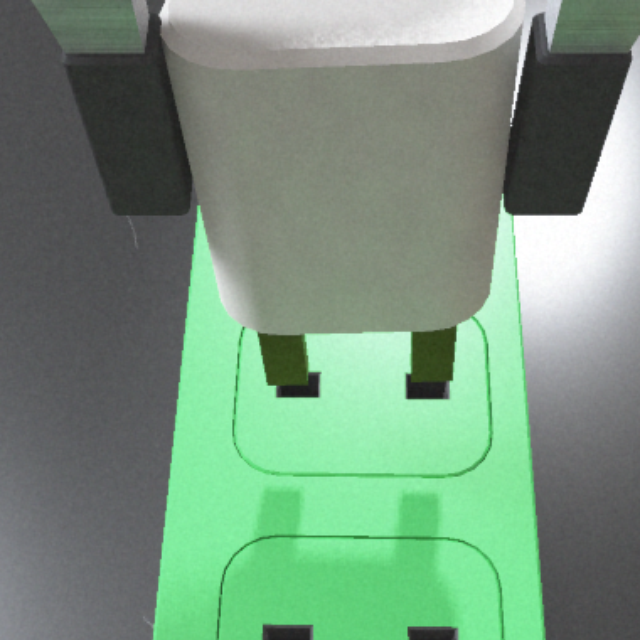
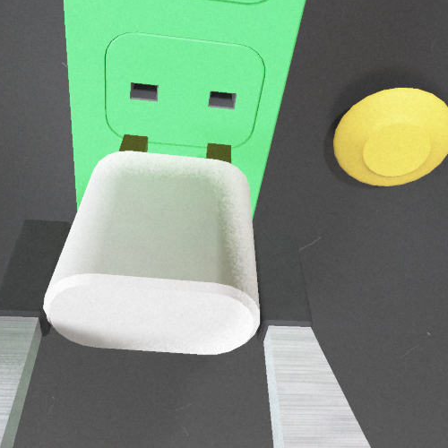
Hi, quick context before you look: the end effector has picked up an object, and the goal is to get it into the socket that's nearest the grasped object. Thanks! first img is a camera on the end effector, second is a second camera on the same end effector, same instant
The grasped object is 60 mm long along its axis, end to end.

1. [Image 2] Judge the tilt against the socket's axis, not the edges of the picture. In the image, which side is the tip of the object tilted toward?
Right
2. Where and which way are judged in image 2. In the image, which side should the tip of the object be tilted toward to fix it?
Left
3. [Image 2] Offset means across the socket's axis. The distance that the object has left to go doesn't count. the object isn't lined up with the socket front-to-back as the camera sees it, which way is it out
back, away from the camera
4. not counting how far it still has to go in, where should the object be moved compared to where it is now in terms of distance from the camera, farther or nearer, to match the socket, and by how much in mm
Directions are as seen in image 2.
nearer, 6.9 mm
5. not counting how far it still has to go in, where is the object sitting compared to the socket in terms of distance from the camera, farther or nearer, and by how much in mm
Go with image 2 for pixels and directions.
farther, 6.9 mm
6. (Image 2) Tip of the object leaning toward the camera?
No
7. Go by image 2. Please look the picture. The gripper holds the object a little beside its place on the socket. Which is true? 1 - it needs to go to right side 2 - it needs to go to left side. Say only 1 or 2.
1
